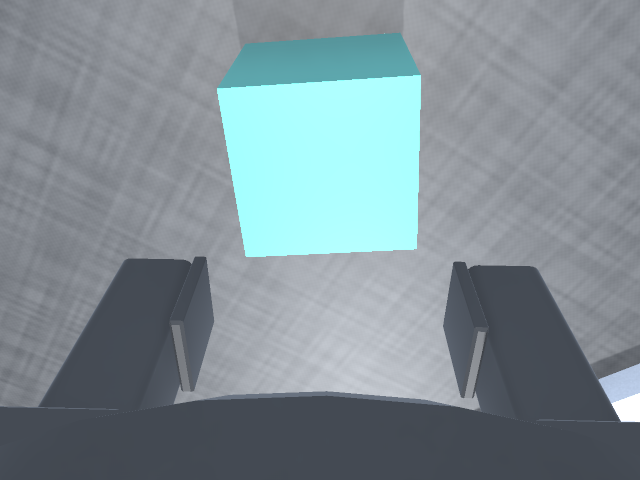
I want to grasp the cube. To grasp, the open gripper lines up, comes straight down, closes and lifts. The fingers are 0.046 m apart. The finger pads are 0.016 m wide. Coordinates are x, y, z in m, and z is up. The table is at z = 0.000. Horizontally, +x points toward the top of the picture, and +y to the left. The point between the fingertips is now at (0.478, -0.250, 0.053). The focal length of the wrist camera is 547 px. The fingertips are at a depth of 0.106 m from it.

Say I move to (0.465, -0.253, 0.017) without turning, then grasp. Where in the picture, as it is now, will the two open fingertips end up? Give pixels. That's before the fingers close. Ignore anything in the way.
(252, 249) and (427, 253)

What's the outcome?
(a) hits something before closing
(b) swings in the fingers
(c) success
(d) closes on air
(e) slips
d

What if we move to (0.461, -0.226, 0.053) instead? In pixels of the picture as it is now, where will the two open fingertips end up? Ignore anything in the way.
(105, 353) and (320, 358)

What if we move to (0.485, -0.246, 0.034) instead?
(202, 211) and (414, 215)
